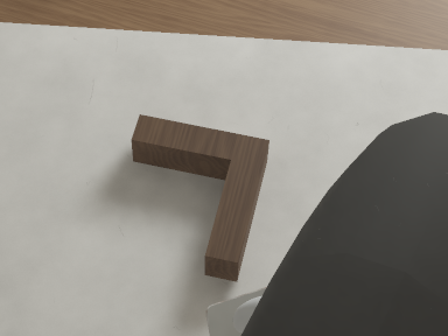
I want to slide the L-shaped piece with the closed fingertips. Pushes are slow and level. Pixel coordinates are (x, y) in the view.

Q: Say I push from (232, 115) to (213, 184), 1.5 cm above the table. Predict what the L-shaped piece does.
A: It slides along with almost no turn.
